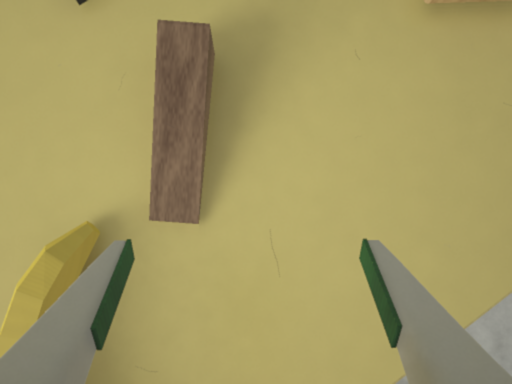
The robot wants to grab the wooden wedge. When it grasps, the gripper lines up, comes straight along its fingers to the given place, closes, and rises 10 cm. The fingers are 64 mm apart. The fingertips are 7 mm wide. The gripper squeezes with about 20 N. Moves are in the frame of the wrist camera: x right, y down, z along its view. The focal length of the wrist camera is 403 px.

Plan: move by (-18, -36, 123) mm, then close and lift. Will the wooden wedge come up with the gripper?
No

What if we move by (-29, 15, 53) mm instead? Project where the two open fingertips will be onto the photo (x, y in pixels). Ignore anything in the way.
(101, 267) and (256, 267)

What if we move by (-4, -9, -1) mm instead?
(117, 216) and (347, 216)
